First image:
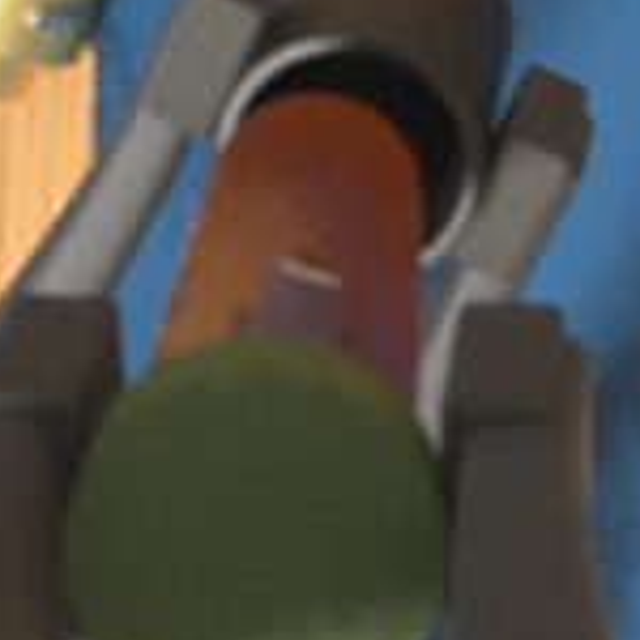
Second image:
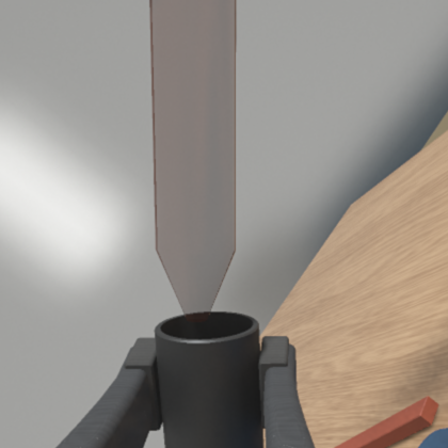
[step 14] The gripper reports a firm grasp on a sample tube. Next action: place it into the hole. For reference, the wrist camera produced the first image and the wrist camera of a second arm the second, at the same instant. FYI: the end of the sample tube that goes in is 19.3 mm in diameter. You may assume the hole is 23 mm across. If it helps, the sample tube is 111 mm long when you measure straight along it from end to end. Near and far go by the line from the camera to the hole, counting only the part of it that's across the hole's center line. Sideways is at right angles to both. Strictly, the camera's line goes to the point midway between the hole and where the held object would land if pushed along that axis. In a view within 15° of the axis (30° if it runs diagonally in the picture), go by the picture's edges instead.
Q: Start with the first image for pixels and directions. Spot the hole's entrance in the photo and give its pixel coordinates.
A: [347, 164]
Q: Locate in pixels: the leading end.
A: [322, 157]
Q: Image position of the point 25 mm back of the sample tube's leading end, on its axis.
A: [312, 218]
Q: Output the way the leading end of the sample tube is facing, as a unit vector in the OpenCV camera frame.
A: [-0.08, -0.30, 0.95]
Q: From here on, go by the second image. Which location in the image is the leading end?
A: [196, 320]
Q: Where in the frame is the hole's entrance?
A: [207, 325]
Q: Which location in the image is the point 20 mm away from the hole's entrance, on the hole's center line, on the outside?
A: [201, 245]
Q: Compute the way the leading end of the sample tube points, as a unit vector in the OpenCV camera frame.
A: [-0.02, 0.97, 0.23]
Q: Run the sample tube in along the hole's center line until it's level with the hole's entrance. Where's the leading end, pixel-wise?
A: [197, 325]
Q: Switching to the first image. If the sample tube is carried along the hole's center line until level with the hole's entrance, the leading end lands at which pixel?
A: [324, 153]
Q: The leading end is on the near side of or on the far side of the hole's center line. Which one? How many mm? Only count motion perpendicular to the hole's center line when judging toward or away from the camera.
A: 0 mm
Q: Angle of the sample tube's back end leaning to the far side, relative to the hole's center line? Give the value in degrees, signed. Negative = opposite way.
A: -7
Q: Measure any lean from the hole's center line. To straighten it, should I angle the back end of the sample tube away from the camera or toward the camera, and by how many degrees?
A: Away from the camera, 7 degrees
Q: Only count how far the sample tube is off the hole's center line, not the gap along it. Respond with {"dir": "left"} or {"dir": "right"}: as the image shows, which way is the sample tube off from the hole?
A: {"dir": "left"}
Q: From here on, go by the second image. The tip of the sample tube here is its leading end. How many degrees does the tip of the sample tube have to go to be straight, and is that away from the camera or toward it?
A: 6°, away from the camera
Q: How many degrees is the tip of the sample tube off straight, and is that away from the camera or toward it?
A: 6°, toward the camera
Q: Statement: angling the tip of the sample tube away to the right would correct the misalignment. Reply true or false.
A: true
